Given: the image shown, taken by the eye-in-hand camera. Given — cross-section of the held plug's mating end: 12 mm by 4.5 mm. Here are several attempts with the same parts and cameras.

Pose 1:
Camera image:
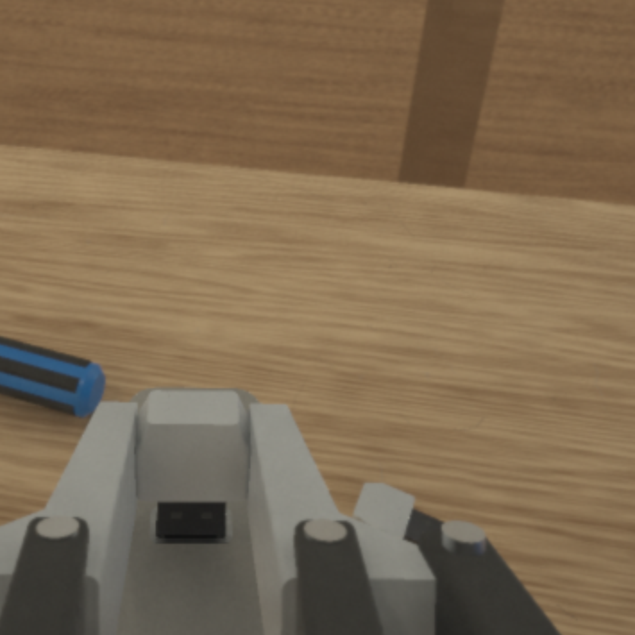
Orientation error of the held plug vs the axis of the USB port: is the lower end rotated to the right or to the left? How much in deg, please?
0.2° left
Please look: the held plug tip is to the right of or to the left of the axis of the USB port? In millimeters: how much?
0.0 mm
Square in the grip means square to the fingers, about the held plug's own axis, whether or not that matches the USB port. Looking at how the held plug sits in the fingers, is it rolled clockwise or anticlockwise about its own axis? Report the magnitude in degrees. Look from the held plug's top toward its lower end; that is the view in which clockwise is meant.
0.6° anticlockwise
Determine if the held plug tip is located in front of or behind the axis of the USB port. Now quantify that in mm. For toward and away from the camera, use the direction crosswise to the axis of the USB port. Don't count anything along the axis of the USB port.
0.0 mm
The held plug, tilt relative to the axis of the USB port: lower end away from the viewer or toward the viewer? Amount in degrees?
0.1° toward
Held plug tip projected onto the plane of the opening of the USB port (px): (191, 524)

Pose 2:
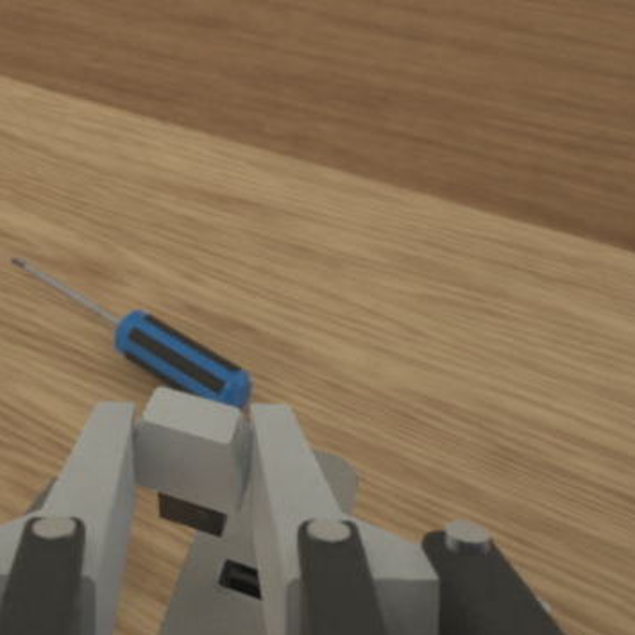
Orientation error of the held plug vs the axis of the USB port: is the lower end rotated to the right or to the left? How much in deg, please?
0.5° right
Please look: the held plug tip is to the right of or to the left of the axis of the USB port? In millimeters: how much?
11.6 mm left
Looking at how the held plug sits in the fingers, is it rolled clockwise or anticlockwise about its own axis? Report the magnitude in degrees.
18.3° clockwise
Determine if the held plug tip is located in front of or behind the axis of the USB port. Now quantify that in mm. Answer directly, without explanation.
4.4 mm behind
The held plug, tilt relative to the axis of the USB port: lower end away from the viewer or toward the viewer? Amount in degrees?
3.8° away
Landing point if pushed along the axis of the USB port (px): (193, 554)

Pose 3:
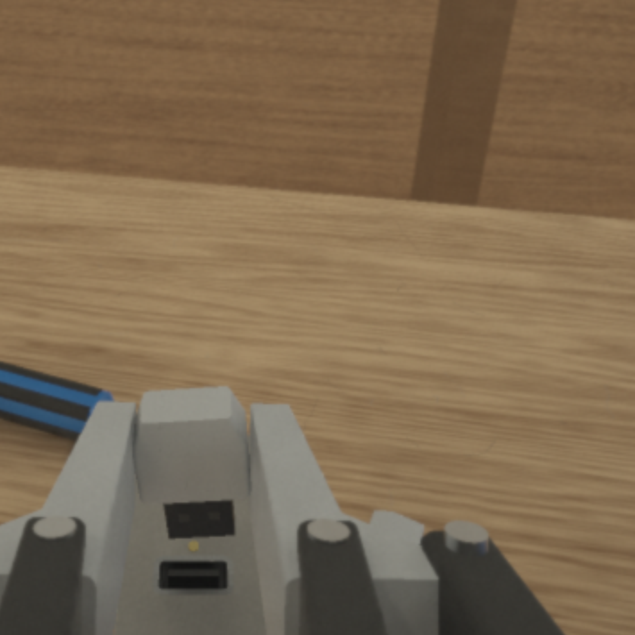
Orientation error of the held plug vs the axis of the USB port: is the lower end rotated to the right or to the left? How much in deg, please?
4.6° right
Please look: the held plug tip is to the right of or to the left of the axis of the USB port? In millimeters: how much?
1.7 mm right
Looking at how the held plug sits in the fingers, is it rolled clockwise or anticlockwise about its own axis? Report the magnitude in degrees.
0.1° clockwise
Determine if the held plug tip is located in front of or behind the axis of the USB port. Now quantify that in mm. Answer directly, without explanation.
1.8 mm behind
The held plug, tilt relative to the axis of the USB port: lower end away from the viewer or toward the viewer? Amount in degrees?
2.0° toward
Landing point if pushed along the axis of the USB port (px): (202, 565)

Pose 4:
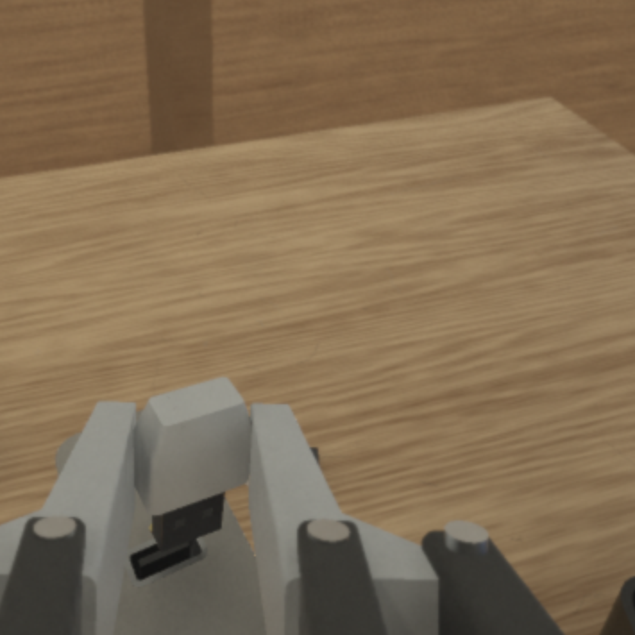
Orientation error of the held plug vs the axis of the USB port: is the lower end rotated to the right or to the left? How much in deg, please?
5.2° left
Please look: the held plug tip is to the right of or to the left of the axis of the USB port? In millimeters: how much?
4.1 mm right
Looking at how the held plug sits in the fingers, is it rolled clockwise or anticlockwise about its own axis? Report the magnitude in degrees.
25.8° anticlockwise
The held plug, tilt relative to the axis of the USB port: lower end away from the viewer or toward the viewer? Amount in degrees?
7.1° toward
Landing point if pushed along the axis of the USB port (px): (187, 552)

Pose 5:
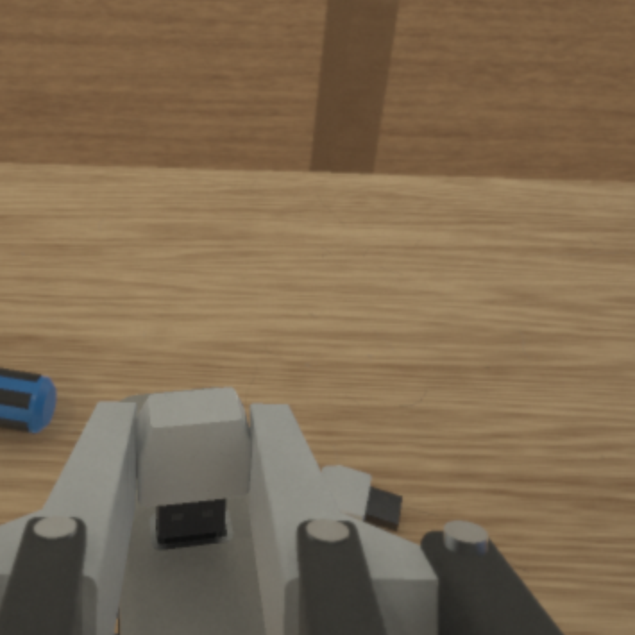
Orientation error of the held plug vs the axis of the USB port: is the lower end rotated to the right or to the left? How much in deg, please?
0.4° left
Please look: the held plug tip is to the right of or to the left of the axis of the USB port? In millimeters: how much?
0.2 mm left
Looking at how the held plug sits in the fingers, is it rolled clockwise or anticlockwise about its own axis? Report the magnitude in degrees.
8.3° anticlockwise
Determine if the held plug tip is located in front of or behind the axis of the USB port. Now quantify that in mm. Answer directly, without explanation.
0.2 mm in front
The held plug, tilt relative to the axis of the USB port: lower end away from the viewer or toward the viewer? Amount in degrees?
0.2° toward
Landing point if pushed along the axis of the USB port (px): (189, 528)

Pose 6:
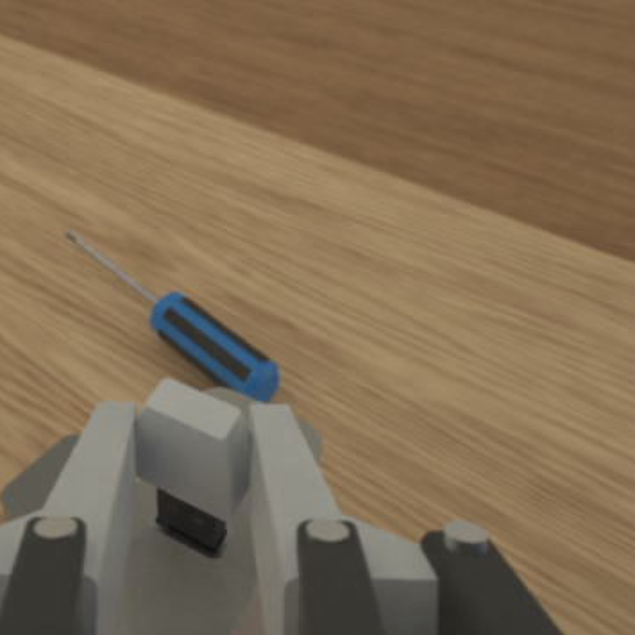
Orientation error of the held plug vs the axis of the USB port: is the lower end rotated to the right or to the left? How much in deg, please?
0.0°
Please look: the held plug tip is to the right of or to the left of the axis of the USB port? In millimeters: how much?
0.0 mm
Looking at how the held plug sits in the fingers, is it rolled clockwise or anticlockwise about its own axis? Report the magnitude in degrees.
28.4° clockwise
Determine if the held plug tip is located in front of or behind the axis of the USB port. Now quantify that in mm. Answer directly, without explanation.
0.1 mm behind
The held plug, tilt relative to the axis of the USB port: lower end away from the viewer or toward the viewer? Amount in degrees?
0.0°
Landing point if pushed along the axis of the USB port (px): (191, 525)

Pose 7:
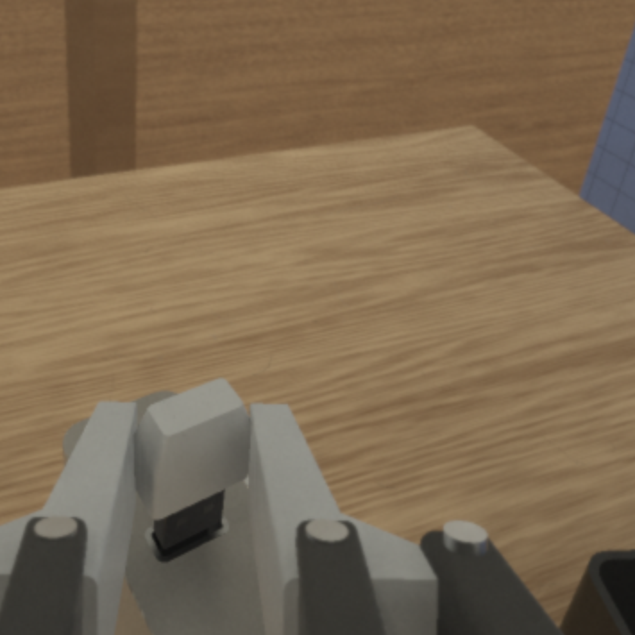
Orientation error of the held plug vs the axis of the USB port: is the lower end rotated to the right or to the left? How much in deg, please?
0.2° left
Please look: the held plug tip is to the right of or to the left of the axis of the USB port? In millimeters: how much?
0.0 mm
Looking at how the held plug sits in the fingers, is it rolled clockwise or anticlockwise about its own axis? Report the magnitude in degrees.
29.7° anticlockwise
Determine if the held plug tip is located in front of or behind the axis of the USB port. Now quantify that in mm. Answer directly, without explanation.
0.3 mm in front
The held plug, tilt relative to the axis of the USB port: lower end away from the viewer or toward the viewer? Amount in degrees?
0.1° toward
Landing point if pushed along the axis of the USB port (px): (187, 531)
